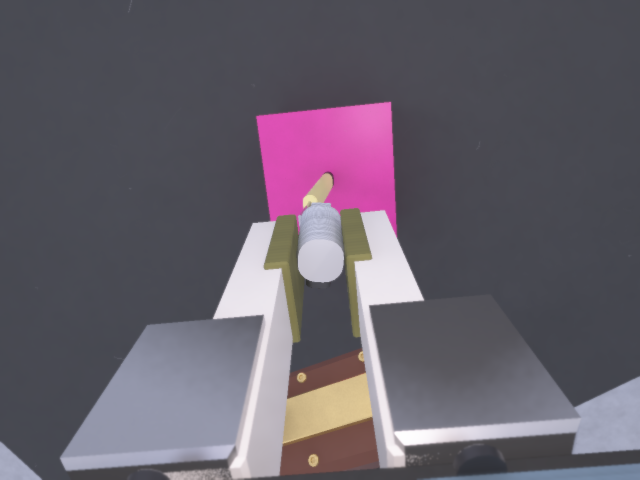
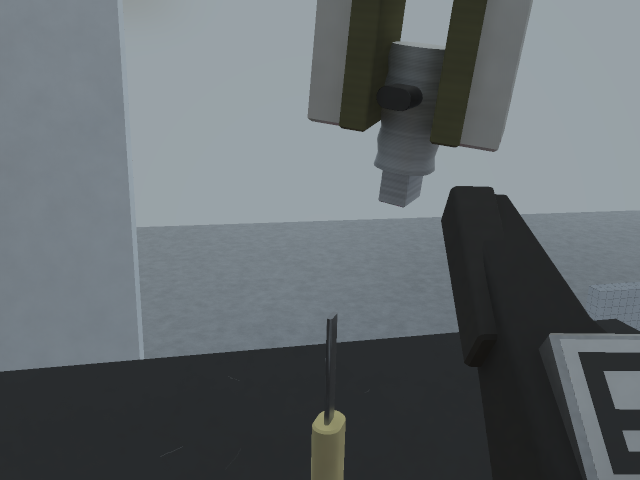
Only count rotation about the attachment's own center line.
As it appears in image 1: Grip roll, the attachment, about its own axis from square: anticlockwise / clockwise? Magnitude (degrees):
clockwise, 9°
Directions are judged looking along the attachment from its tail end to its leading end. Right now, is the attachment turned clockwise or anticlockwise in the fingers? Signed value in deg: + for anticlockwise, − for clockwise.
-9
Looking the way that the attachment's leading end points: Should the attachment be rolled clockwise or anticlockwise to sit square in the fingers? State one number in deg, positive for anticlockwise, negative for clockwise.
9
